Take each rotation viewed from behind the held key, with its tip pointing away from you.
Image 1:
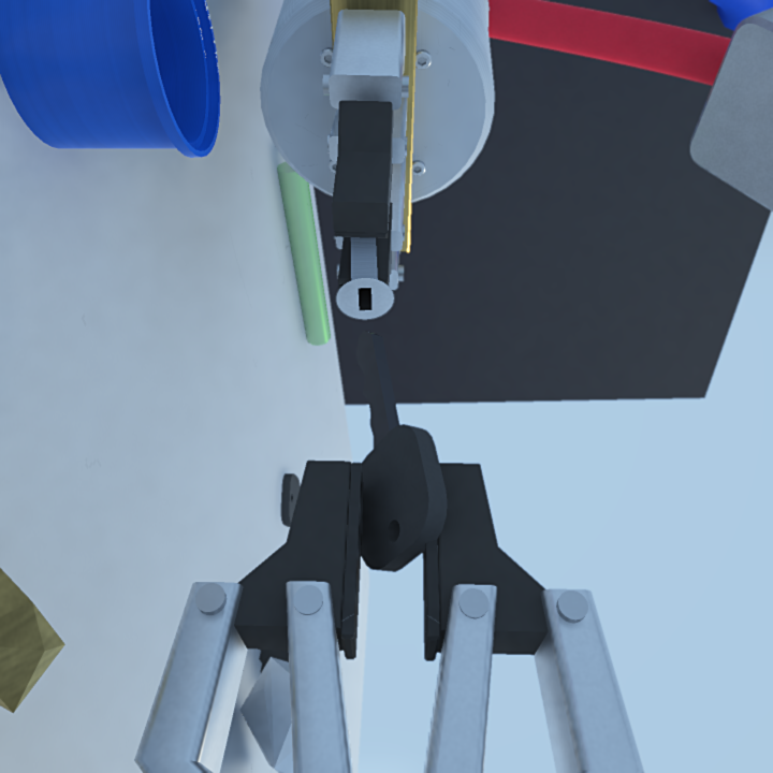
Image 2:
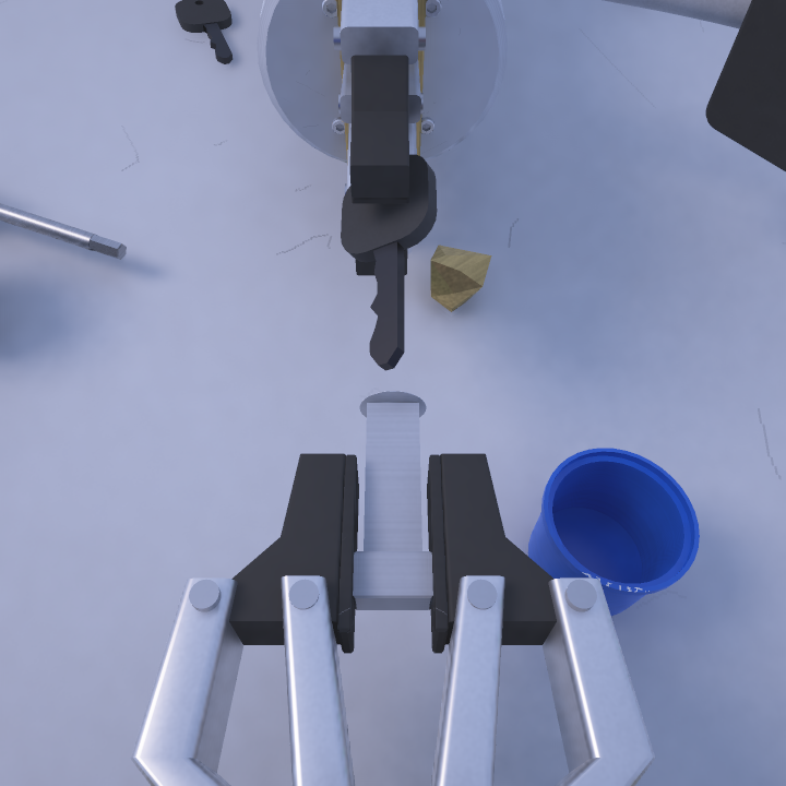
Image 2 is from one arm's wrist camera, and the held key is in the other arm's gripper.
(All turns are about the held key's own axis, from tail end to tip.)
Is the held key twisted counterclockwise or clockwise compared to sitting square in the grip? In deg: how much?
31° clockwise
